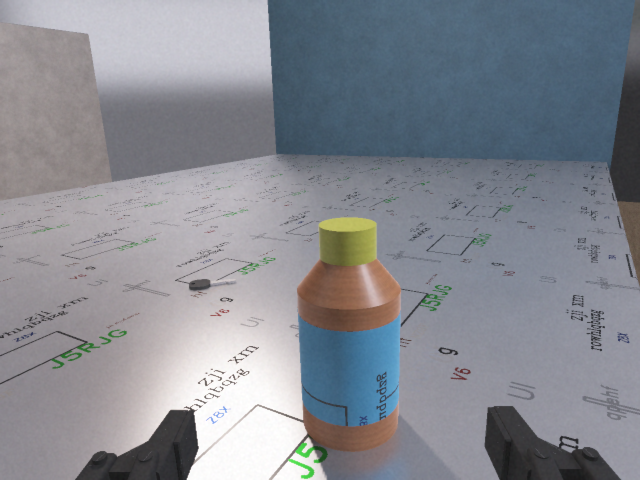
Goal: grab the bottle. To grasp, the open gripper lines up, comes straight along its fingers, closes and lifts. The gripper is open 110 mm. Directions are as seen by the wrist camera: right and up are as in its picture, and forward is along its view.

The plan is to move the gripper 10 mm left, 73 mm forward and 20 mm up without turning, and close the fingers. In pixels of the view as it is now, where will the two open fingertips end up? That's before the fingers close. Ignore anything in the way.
[215, 337] and [417, 334]

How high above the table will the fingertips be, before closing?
45 mm

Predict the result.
It's held firmly, and lifts cleanly.
